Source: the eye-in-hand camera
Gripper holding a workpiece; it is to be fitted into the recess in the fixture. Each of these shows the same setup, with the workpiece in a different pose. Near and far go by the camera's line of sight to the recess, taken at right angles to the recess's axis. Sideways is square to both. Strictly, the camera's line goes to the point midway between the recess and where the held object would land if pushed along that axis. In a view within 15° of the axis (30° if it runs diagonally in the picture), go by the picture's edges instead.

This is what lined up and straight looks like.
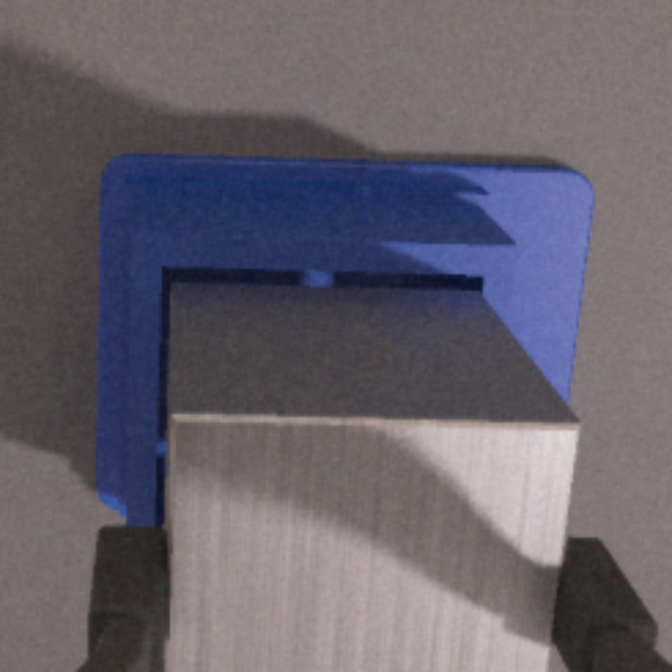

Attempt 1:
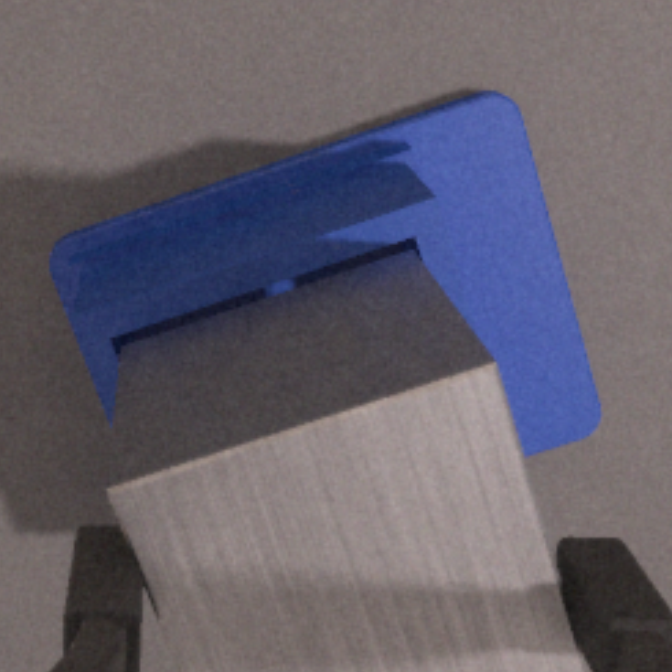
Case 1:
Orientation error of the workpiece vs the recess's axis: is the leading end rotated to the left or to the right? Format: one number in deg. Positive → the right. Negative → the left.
0
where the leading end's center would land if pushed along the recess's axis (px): (309, 424)
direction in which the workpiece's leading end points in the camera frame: [-0.01, -0.29, 0.96]
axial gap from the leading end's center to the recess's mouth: 3.3 mm

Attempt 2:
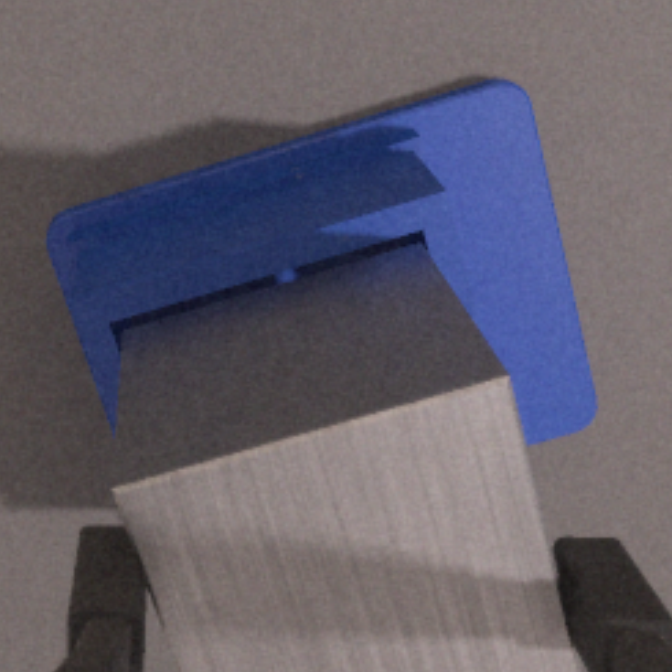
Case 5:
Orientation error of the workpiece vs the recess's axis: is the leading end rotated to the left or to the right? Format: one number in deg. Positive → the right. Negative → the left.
0
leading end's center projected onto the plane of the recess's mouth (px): (309, 417)
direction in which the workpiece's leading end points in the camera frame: [-0.01, -0.33, 0.94]
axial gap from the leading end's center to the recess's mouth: 1.3 mm

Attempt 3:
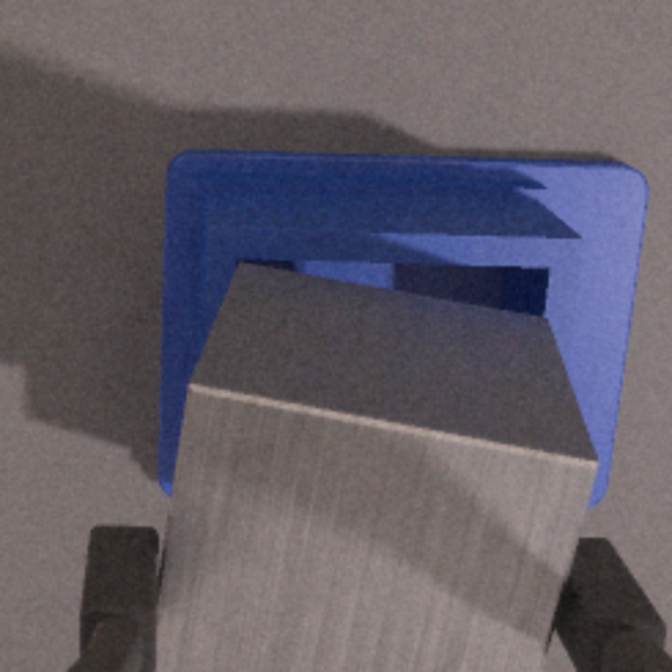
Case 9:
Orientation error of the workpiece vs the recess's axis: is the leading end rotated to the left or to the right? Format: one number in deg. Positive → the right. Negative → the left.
9
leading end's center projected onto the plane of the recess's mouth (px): (355, 407)
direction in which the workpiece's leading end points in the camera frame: [0.15, -0.30, 0.94]
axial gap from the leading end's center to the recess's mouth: 9.5 mm

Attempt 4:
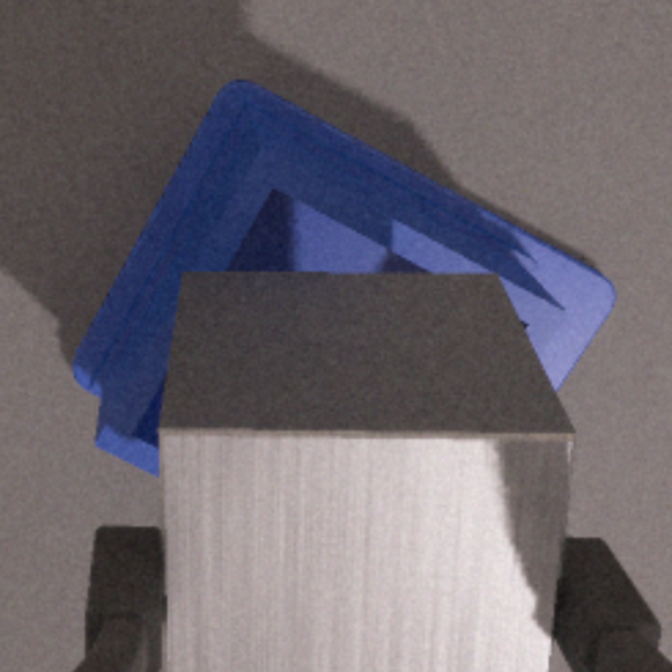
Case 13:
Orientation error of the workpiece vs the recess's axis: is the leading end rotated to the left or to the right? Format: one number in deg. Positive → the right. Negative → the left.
5
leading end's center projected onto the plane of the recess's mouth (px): (320, 368)
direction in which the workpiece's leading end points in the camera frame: [0.06, -0.37, 0.93]
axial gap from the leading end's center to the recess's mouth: 20.7 mm

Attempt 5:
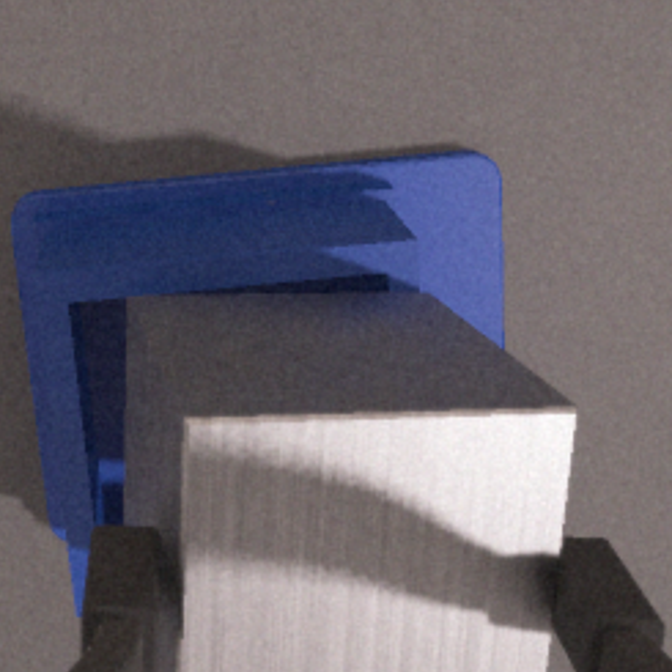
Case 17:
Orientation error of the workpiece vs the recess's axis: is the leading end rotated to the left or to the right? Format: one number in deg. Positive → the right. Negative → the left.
-7
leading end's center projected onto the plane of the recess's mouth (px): (270, 427)
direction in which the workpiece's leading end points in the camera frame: [-0.15, -0.27, 0.95]
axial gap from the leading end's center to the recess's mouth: 3.7 mm

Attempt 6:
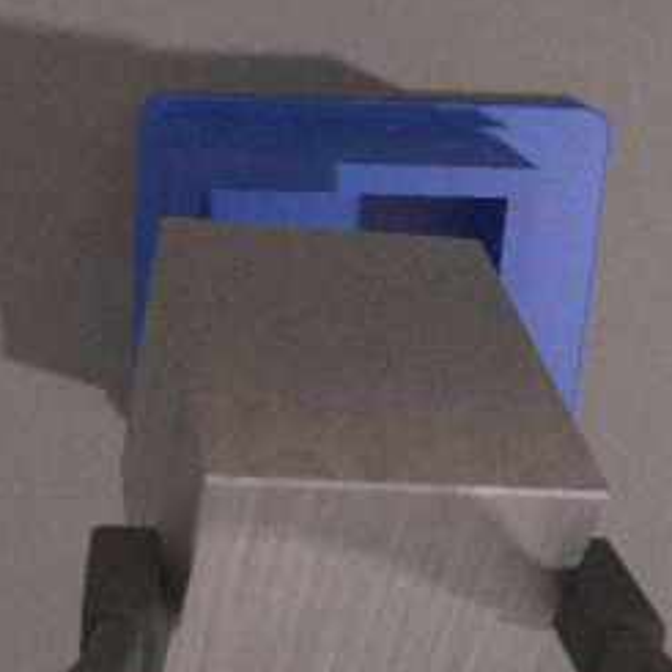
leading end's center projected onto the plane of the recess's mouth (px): (280, 316)
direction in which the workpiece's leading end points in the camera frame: [-0.10, -0.58, 0.81]
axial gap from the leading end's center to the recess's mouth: 20.6 mm

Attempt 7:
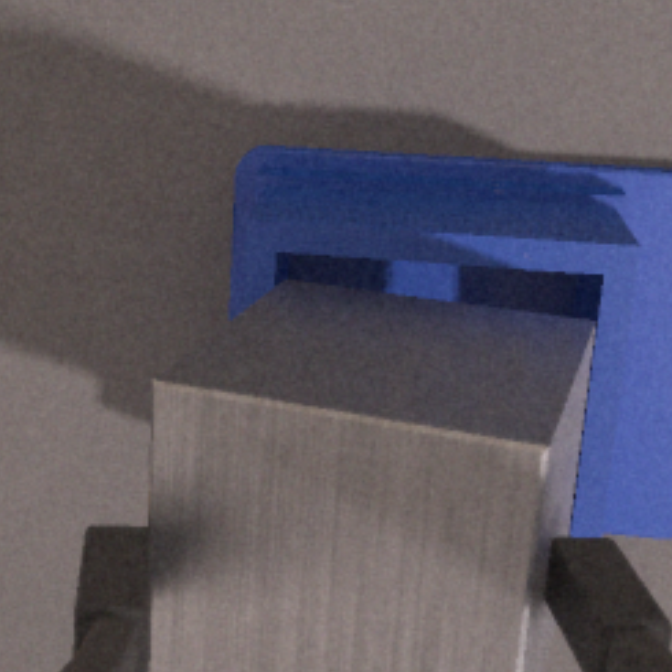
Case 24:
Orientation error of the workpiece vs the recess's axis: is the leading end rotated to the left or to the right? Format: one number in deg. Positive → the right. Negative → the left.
12
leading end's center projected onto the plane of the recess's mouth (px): (421, 427)
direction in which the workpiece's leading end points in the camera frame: [0.38, -0.25, 0.89]
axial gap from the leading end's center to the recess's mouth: 6.8 mm
